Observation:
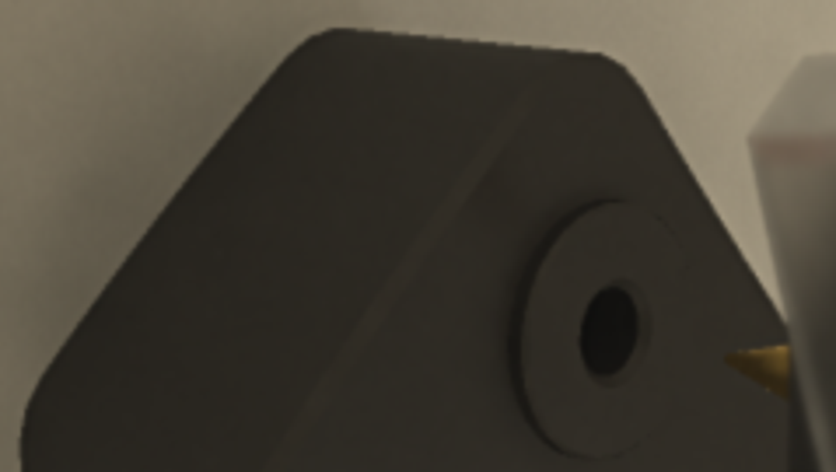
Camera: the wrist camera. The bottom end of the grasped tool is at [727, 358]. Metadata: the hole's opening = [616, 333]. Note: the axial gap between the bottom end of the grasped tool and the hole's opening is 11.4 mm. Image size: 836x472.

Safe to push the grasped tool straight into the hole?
Yes. It's lined up and straight, so push it straight in.

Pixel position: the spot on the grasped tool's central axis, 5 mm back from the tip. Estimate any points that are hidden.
[780, 370]

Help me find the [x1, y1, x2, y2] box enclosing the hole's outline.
[586, 288, 645, 378]

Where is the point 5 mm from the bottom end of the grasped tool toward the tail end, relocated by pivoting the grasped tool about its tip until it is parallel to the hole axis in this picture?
[780, 370]

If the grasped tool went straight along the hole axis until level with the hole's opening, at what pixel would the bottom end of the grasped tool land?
[616, 333]
